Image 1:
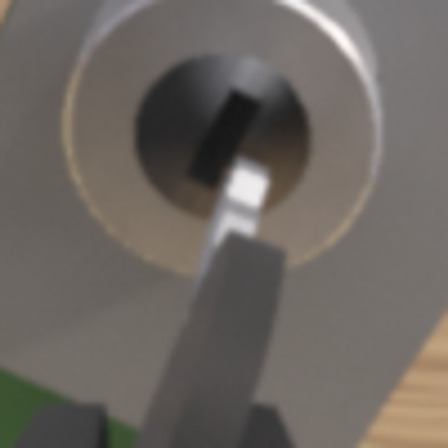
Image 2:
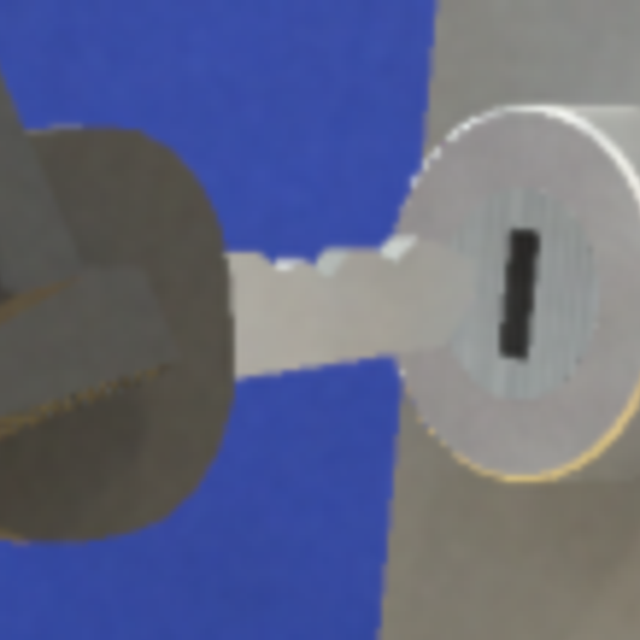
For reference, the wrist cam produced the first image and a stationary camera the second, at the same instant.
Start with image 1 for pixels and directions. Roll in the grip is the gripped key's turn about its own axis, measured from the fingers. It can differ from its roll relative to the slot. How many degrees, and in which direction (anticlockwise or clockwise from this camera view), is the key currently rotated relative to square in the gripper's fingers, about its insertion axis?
21.9°, clockwise
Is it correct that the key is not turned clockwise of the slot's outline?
Yes
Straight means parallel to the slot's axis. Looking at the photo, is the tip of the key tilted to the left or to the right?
To the right.
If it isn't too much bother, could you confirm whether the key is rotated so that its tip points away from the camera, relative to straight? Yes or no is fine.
No
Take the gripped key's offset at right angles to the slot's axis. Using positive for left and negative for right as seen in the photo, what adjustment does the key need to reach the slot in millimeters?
+2.0 mm
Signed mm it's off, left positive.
-2.0 mm
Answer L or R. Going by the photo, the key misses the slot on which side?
R
